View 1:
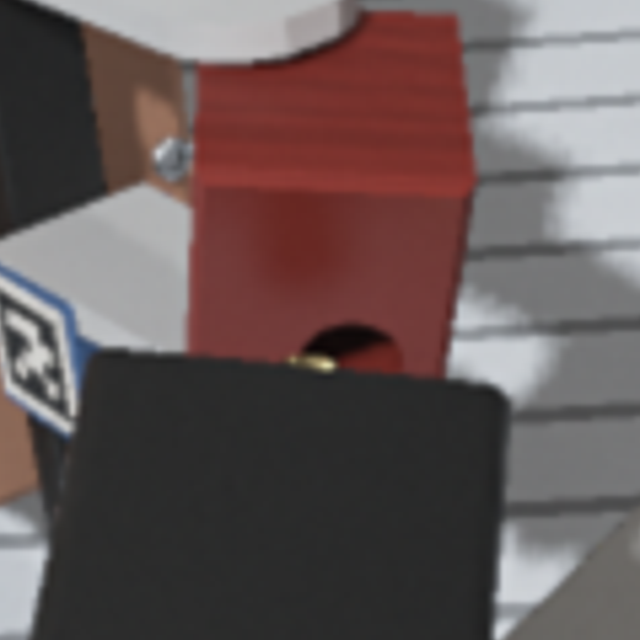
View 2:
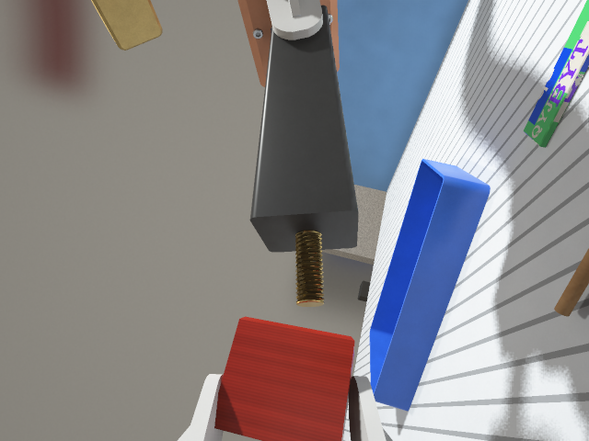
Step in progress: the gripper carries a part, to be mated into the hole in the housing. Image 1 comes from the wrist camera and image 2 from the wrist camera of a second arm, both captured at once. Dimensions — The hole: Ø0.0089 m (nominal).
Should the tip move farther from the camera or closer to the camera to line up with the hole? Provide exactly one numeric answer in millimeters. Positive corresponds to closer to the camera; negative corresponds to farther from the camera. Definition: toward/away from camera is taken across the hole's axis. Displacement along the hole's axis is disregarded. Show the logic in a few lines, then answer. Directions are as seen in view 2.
View 2: tip at (310, 304), hole at (318, 340)
View 1: tip at (305, 396), hole at (350, 363)
Let g be the gap along the axis, d the offset away from view 2's camera, and s the offset to the right in view 2
s ≈ -4.0 mm
In view 2 it looks 8.7 mm out along the axis: 0.98 g - 0.17 d = 8.7
In view 1 it looks -3.7 mm across the axis (right is positive): 1.0 d + 0.02 s = -3.7
Solving: g = 8.2 mm, d = -3.6 mm
Answer: -3.6
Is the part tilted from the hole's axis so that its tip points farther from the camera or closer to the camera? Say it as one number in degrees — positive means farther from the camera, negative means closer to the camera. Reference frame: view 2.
4
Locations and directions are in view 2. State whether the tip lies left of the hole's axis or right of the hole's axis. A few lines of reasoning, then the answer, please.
Tip at (310, 304), hole at (318, 340)
Gap along the axis ≈ 8.1 mm
Pushed straight in, it lands at (304, 334)
Its miss has a component of 14.8 px left
Scale that way ≈ 3.75 px/mm
Offset = 14.8 / 3.75 = 3.9 mm
Answer: Left
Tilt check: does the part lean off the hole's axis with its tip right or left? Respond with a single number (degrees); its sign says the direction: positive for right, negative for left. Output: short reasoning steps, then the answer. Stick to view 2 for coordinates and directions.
Tip at (310, 304)
50 mm back along its center line: (306, 152)
If it were straight, that would be at (338, 161)
The difference has a component of 32.9 px left
At about 2.97 px/mm, that's 32.9 / 2.97 = 11.1 mm
Its tail end leans asin(11.1 / 50) = 13° that way, so its tip points right
Answer: 13
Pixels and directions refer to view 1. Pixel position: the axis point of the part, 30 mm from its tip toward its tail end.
(274, 618)
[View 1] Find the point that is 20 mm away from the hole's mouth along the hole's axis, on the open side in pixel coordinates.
(357, 536)
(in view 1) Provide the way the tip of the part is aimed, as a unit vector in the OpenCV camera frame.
[0.07, -0.52, 0.85]
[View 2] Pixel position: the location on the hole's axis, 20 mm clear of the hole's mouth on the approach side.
(330, 271)
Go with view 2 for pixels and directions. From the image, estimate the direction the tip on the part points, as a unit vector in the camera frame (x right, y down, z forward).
[0.02, 0.91, -0.42]
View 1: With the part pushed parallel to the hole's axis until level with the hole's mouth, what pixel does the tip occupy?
(304, 329)
